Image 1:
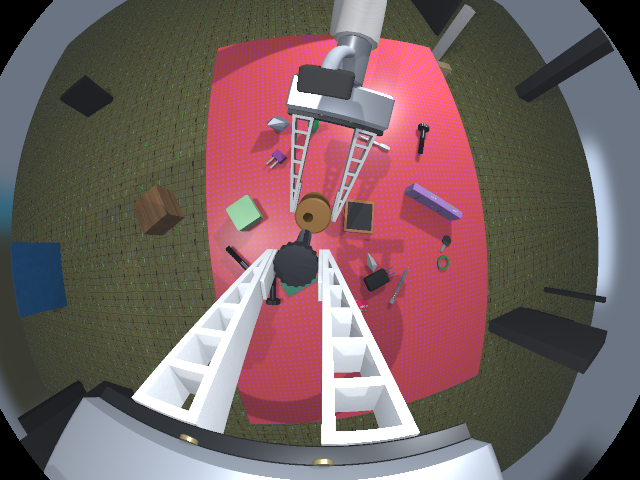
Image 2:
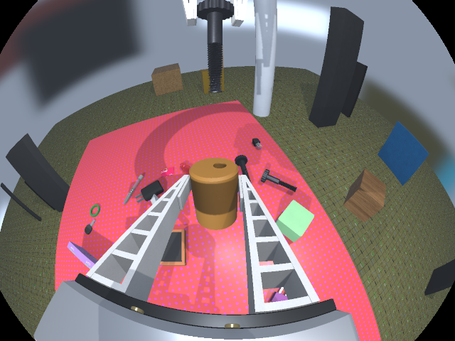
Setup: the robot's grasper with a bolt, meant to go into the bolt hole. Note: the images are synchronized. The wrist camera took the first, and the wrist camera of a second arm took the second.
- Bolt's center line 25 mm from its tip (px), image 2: x=215, y=61
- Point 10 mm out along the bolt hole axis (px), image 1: x=307, y=219
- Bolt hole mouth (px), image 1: x=308, y=217
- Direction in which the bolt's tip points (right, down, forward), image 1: [0.03, -0.29, 0.96]
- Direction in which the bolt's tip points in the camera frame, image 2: [0.00, 0.85, 0.53]
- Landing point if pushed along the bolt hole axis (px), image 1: x=309, y=218
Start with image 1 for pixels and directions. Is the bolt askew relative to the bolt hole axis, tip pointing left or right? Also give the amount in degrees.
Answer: 0°
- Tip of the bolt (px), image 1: x=305, y=235
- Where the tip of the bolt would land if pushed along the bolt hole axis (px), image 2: x=218, y=165
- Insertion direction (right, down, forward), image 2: [0.02, 0.88, 0.48]
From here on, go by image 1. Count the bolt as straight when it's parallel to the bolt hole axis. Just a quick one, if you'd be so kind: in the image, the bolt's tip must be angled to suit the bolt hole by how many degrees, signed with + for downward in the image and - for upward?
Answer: -4°
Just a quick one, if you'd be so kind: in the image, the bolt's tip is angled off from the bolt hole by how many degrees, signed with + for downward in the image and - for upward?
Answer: +4°
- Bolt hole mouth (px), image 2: x=219, y=165
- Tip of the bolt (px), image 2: x=215, y=92
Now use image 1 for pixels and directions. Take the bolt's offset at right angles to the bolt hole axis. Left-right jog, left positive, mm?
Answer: 1.5 mm
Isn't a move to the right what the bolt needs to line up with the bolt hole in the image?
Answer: No
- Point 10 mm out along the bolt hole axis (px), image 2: x=219, y=155
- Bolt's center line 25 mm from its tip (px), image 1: x=302, y=242
